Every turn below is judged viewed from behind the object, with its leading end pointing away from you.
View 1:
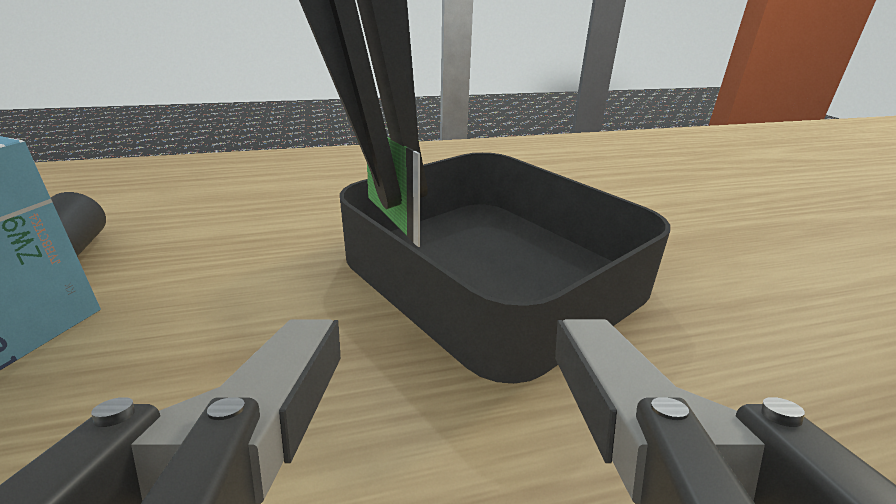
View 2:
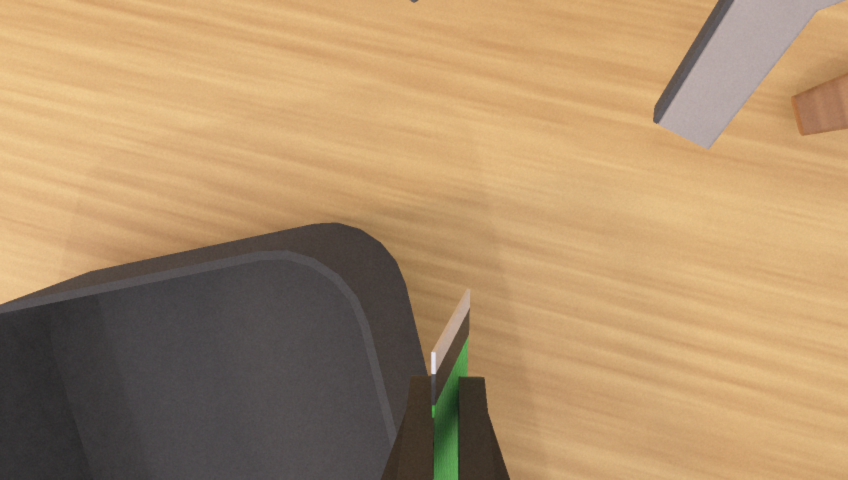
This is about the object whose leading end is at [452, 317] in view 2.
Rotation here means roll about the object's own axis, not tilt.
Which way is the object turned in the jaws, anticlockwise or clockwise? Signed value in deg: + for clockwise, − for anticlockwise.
-13
